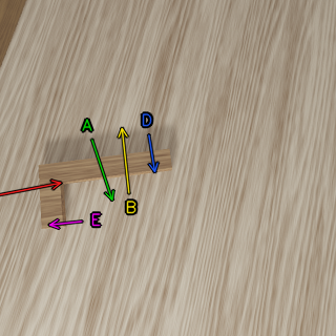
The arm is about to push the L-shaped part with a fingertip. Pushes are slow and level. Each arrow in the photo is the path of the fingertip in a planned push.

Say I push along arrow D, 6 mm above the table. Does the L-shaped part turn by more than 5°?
Yes
